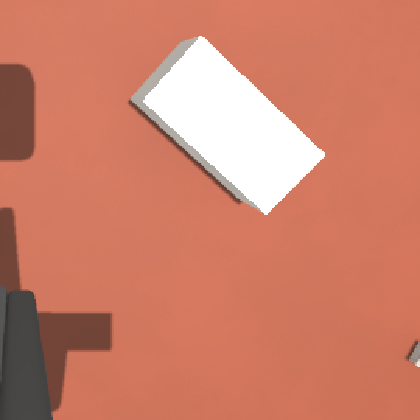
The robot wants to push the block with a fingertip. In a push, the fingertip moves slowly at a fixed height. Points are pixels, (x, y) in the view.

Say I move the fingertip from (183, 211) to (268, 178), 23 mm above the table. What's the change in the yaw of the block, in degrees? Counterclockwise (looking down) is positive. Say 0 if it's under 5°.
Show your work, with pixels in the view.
In the view, it goes mostly right.
The center of mass is at (221, 125).
The push's line passes below the center of mass.
Pushing right, below the center of mass, turns it counterclockwise.
Answer: 28
